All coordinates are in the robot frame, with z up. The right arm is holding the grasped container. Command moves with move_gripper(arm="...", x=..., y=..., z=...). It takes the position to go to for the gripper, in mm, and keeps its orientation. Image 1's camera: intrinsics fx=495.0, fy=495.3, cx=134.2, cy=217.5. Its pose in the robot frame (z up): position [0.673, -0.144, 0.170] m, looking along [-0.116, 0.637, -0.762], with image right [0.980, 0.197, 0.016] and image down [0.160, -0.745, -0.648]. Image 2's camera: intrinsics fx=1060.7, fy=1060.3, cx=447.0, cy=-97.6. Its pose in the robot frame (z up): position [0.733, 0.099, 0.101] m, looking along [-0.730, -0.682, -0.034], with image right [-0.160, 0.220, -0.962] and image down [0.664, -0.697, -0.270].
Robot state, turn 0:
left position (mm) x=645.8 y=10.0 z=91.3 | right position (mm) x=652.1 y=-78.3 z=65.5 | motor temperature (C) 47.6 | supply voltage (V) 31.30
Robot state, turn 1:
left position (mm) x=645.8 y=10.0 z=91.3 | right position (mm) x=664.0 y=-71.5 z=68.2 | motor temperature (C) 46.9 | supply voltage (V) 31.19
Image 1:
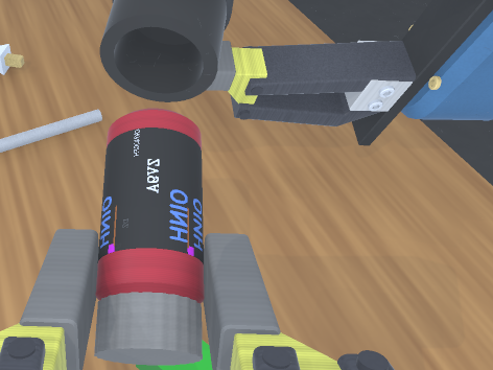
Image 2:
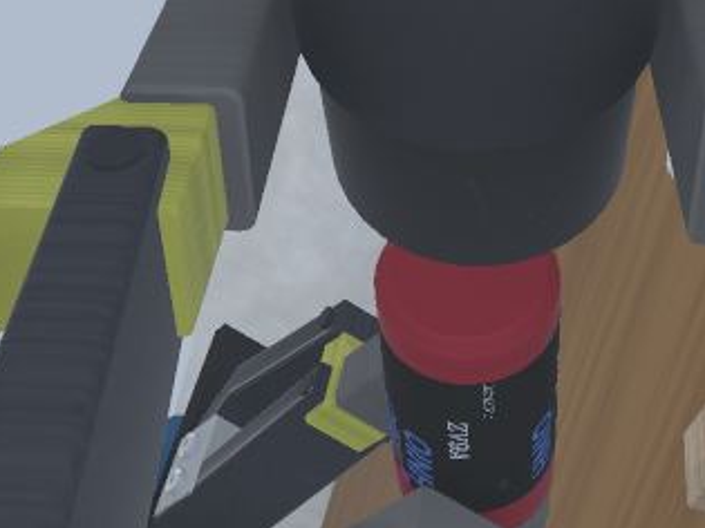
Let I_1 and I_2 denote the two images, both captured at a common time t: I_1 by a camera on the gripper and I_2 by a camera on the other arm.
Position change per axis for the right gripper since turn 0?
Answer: x=11.9 y=6.8 z=2.7
